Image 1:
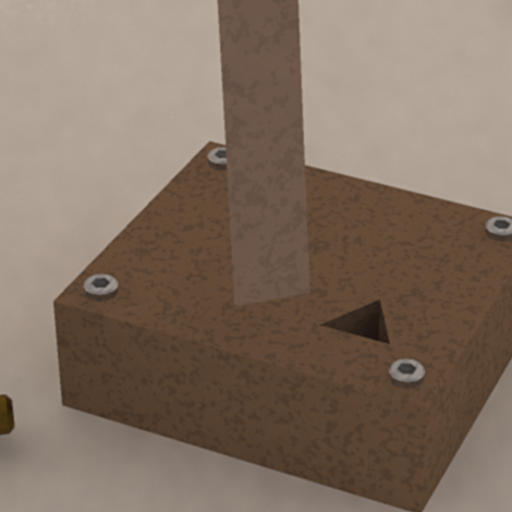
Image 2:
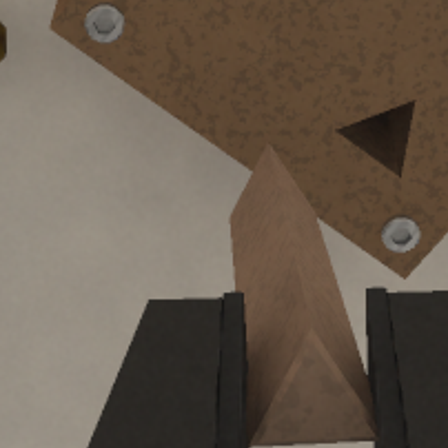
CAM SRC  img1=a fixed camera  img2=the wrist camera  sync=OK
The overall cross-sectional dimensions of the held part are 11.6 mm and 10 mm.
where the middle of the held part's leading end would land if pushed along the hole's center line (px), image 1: (266, 349)
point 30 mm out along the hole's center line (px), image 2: (408, 229)
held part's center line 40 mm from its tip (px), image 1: (254, 34)
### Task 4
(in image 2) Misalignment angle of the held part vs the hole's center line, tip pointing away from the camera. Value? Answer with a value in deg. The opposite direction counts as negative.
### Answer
+12
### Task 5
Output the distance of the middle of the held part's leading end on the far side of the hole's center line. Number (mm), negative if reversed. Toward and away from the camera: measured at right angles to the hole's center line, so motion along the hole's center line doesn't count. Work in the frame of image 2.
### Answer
+0.3
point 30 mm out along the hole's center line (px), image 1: (369, 159)
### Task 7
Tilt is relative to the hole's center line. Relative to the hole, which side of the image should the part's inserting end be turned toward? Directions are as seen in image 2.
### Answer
Right
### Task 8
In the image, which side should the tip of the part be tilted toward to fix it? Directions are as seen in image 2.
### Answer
Right
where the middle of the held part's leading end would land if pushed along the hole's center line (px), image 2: (267, 159)
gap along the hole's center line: 10.6 mm
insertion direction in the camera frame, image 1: [-0.04, 0.82, 0.57]
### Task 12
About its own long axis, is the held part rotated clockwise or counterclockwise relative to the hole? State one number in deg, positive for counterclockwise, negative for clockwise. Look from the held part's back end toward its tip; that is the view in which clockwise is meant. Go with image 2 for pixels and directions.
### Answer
+41
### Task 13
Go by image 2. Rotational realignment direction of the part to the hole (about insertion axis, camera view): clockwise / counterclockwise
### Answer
clockwise
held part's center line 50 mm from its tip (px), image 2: (291, 287)
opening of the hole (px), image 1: (363, 322)
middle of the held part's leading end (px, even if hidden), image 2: (270, 189)
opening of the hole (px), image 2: (383, 136)
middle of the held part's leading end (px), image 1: (266, 293)
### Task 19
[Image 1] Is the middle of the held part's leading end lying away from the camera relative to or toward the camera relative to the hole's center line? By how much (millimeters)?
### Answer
toward, 7.2 mm
